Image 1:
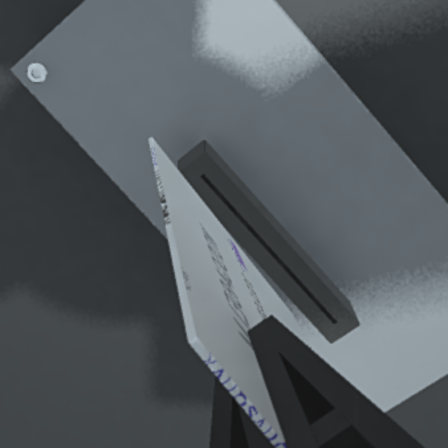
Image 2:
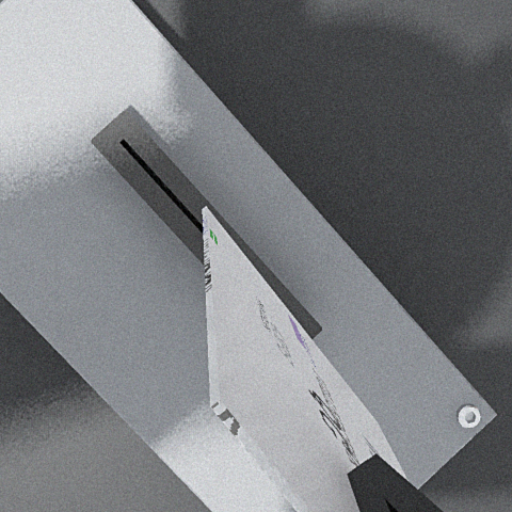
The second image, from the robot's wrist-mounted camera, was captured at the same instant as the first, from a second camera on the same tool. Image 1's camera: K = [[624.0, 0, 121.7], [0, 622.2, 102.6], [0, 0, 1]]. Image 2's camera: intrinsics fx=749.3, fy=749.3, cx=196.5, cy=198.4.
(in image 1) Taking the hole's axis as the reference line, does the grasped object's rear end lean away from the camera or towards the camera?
towards

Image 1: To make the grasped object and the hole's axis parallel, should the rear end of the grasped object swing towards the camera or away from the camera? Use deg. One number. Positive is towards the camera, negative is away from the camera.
-4

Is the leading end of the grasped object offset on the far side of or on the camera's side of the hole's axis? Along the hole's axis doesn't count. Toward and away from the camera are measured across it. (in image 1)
camera's side

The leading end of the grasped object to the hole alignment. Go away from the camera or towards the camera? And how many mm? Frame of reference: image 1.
16.4 mm away

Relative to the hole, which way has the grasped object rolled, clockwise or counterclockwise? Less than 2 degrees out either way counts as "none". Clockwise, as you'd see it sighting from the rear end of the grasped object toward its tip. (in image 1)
clockwise

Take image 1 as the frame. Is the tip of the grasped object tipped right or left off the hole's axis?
left

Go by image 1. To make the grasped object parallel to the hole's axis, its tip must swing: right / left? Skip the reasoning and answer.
right

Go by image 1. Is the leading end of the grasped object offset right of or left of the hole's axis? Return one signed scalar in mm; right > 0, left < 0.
-10.3

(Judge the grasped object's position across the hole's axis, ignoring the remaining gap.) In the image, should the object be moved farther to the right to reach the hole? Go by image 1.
Yes
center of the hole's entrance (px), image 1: (270, 250)
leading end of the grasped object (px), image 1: (221, 227)
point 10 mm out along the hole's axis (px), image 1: (275, 269)
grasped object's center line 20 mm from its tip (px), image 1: (237, 263)
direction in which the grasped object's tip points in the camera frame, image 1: [0.00, -0.15, 0.99]
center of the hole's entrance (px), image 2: (209, 237)
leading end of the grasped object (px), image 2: (291, 317)
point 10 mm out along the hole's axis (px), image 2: (215, 243)
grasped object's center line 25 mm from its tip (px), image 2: (311, 367)
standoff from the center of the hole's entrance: 16.6 mm
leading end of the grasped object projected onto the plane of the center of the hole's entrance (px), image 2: (273, 300)
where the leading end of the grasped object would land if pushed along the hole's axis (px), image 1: (218, 199)
